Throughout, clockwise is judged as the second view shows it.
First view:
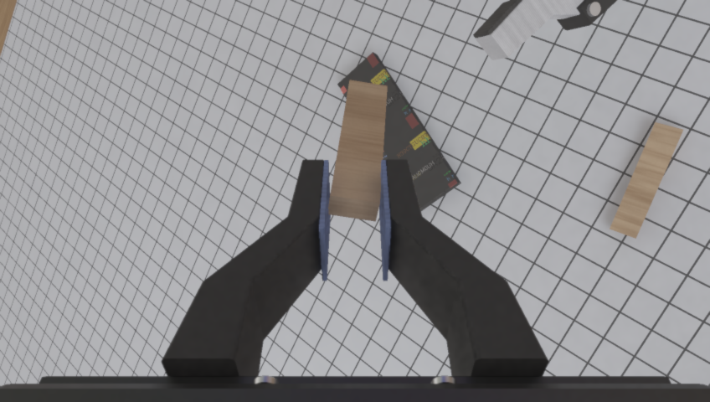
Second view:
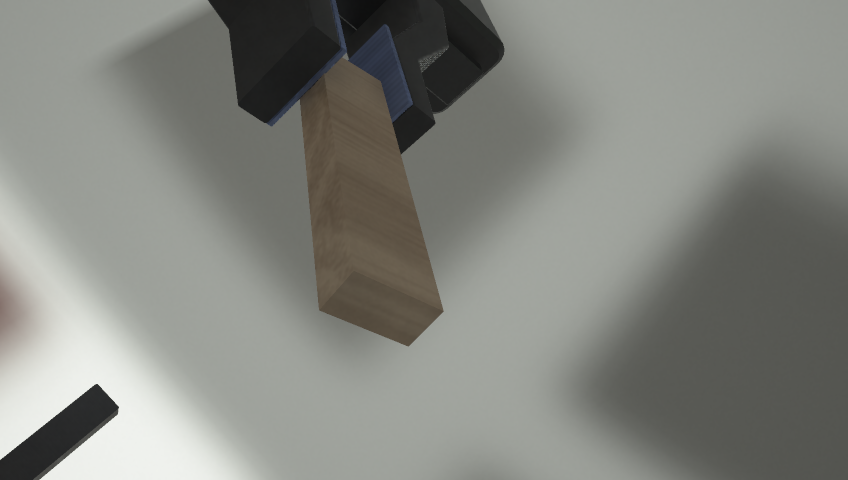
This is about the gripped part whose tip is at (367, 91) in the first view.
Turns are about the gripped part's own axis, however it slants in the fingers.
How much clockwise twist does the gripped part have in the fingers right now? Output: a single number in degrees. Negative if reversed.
-8
